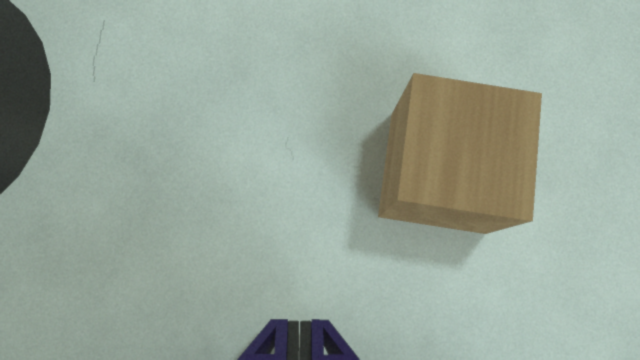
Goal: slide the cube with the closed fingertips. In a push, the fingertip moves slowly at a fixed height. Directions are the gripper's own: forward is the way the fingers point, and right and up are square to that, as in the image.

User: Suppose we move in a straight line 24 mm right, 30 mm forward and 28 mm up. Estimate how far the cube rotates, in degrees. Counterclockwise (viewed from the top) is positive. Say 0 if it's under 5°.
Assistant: -34

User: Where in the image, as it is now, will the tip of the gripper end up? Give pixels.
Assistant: [405, 145]

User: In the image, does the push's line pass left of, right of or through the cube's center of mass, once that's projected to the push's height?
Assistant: Left of it
